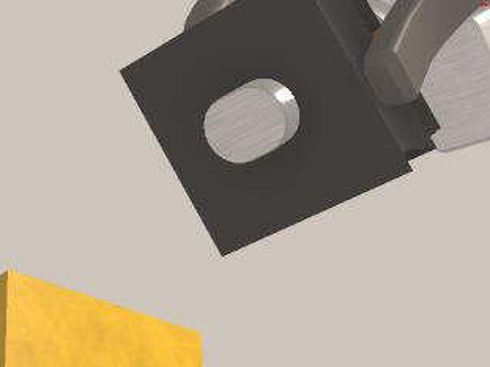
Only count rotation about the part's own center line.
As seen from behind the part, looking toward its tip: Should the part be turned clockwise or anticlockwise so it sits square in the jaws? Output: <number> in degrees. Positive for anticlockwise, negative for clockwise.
10

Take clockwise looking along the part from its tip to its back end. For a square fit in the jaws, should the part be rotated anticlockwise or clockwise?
Clockwise

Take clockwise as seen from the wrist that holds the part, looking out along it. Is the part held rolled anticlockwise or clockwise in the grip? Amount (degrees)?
Clockwise, 10°
